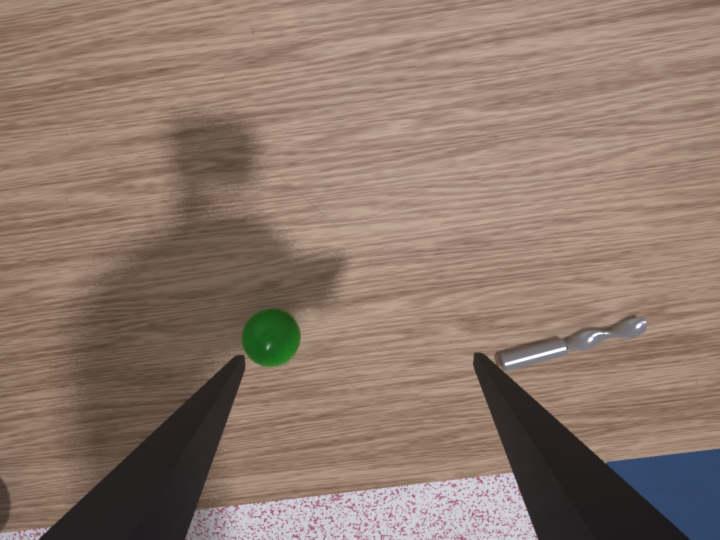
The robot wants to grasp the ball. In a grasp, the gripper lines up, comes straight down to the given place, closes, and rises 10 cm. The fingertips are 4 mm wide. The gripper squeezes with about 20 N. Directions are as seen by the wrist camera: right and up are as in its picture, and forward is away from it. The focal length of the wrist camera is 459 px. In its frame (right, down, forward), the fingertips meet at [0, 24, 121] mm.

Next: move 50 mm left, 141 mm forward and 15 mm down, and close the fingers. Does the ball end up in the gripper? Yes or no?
Yes

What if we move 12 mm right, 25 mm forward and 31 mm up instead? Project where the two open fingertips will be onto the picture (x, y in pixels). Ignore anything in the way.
[304, 246] and [493, 244]

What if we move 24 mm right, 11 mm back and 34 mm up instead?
[333, 228] and [584, 226]

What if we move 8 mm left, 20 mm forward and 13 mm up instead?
[235, 305] and [431, 303]

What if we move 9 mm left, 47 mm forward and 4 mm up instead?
[253, 325] and [417, 324]
